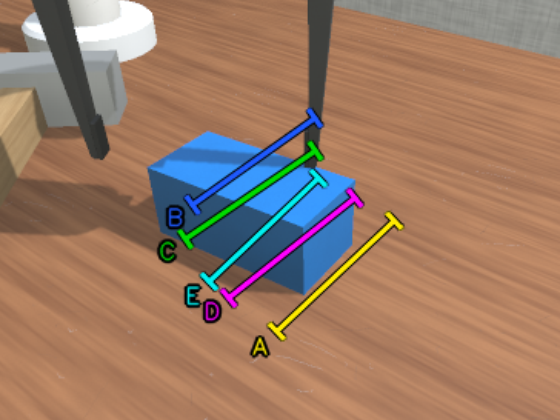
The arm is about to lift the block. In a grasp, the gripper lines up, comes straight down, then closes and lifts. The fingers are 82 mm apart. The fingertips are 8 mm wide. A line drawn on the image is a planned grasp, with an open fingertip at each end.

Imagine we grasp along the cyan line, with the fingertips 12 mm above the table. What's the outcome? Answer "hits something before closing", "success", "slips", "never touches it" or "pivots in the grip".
success
